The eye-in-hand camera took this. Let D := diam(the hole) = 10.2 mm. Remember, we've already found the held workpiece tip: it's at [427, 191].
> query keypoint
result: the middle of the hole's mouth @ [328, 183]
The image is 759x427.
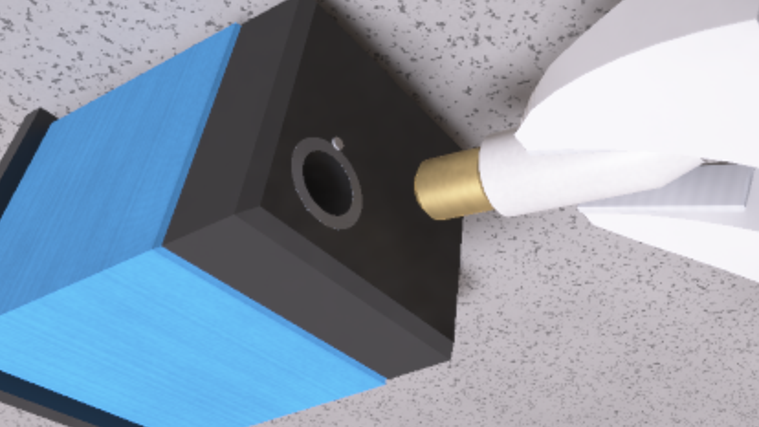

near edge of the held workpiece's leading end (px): [416, 196]
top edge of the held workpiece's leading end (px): [421, 170]
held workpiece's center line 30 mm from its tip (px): [596, 154]
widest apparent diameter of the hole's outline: 70 px
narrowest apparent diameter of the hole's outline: 43 px
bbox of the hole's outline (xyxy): [302, 150, 352, 215]
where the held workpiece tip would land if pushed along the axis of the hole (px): [393, 205]

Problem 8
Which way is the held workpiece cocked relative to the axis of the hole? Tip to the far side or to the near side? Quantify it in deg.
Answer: far side, 5°

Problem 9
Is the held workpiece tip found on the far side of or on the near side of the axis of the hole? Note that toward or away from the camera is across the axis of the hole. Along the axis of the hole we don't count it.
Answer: far side

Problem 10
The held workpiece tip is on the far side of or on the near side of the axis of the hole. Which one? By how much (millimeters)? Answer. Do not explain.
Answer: far side, 13.1 mm
